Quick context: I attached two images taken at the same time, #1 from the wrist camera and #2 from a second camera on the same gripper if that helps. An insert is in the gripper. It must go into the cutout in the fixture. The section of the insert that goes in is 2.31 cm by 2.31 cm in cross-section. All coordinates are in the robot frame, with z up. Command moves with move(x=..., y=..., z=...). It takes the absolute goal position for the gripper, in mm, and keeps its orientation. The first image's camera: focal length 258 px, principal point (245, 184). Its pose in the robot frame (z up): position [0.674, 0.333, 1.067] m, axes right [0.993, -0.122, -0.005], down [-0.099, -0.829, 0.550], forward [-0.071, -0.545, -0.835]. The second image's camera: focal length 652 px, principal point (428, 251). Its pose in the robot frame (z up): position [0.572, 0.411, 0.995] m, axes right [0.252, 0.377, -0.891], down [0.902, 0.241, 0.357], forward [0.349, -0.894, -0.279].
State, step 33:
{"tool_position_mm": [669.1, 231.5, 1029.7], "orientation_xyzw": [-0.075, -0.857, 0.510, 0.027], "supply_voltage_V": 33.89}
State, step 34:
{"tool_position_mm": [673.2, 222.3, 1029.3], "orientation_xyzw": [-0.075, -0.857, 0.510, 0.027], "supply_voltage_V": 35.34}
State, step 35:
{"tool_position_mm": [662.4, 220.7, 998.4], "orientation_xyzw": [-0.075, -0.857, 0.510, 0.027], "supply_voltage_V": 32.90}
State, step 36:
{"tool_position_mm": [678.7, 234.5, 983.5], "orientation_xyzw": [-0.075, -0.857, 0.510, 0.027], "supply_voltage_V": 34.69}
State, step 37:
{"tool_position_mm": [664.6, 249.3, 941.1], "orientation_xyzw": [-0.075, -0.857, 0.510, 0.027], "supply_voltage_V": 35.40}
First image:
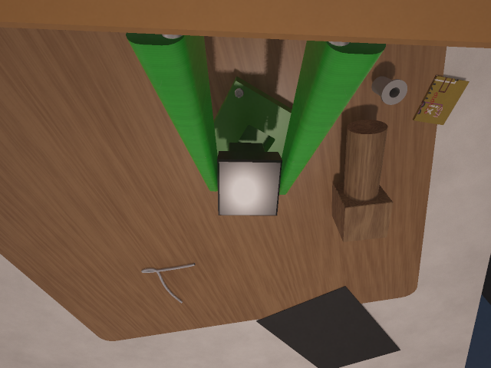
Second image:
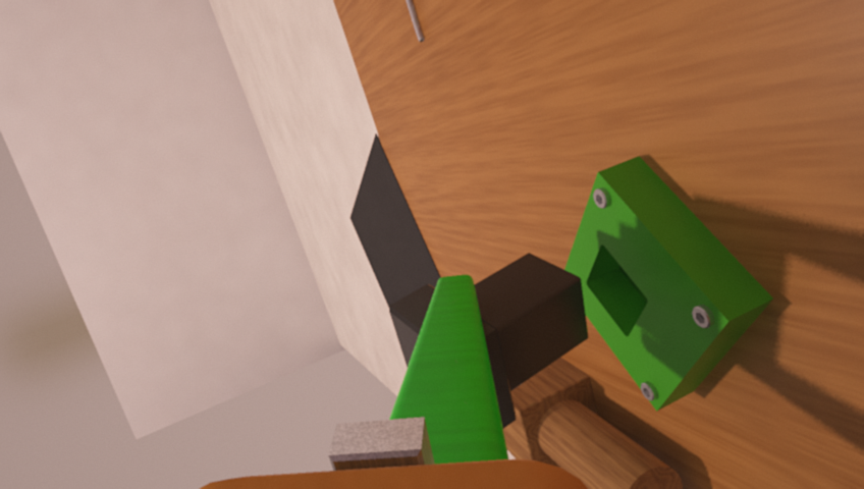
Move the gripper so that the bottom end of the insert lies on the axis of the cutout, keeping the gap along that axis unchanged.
move(x=671.3, y=250.4, z=941.1)

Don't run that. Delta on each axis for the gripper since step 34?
[-8.6, 27.0, -88.2]

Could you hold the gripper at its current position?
move(x=664.6, y=249.3, z=941.1)
